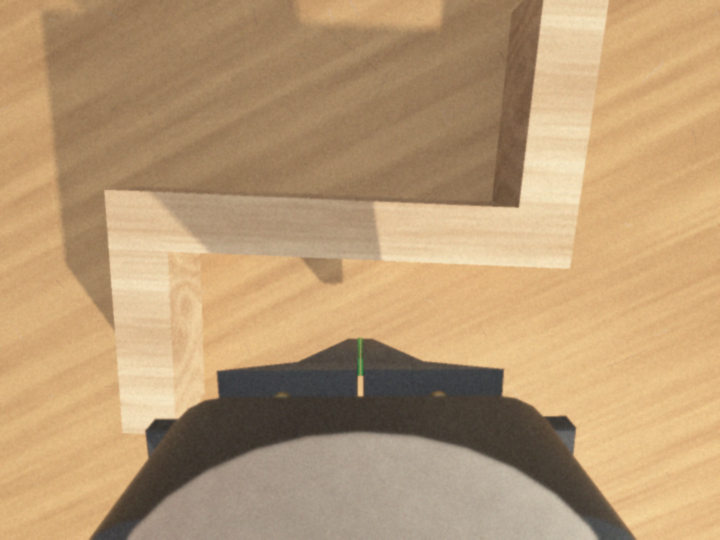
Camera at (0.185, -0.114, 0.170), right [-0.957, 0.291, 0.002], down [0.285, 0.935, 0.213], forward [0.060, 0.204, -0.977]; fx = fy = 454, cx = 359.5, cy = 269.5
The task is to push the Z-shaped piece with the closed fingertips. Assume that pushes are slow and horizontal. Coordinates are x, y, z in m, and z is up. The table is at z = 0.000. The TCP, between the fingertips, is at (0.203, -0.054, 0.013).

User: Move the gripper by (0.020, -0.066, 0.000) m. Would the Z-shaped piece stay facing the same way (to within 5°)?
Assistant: No.
